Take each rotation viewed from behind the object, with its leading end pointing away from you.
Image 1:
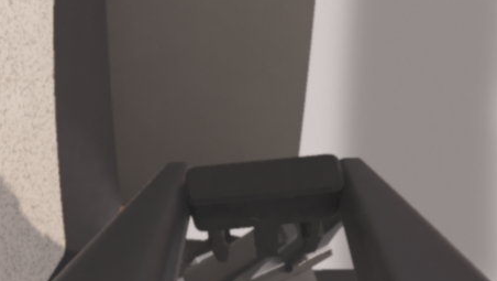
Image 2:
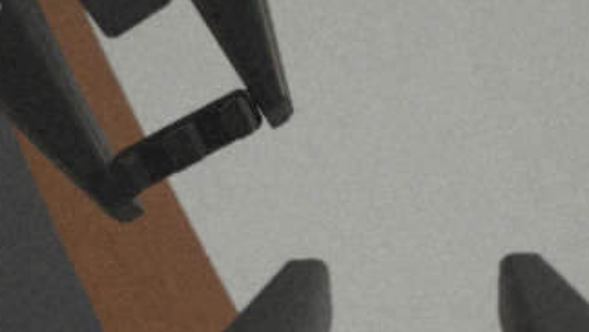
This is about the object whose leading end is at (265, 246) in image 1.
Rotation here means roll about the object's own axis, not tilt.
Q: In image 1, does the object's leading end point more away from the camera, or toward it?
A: away
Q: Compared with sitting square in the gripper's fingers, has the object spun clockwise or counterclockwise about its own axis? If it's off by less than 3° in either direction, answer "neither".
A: counterclockwise
